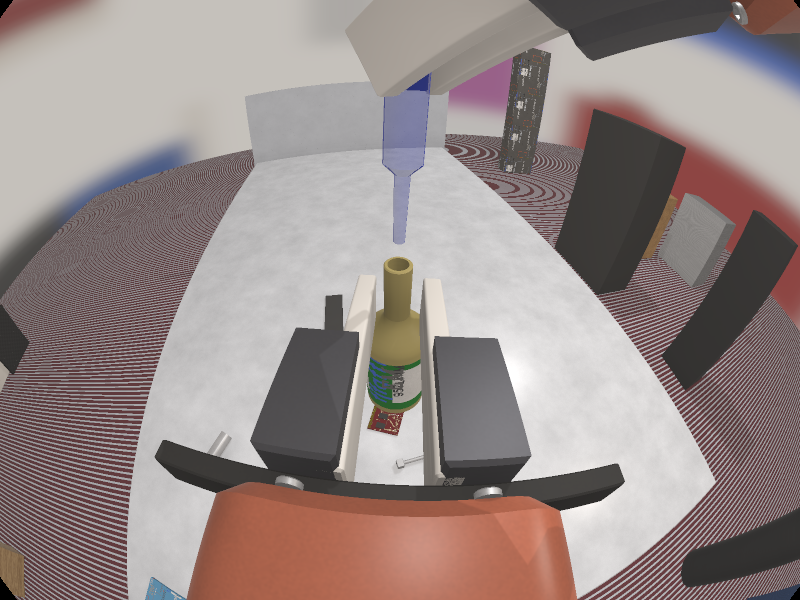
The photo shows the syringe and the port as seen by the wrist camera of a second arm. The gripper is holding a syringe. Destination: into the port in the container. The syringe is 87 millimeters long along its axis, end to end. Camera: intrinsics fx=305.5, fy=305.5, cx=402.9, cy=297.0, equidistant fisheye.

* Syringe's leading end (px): [398, 241]
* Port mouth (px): [398, 264]
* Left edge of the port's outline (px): [387, 264]
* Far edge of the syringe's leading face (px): [399, 238]
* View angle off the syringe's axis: 57.9°
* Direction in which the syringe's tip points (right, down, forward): [-0.05, 0.73, 0.68]
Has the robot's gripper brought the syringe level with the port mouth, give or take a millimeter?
No
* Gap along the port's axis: 10.9 mm
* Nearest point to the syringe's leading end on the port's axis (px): [399, 235]
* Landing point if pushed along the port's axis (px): [398, 270]
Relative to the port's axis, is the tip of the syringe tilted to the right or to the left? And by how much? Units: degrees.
1.0° left
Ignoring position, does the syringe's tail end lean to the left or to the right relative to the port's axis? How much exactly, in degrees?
1.0° right
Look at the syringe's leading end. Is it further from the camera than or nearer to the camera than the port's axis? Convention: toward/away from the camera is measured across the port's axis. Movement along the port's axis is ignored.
Nearer
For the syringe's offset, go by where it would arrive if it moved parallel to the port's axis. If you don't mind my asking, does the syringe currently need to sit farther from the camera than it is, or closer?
farther
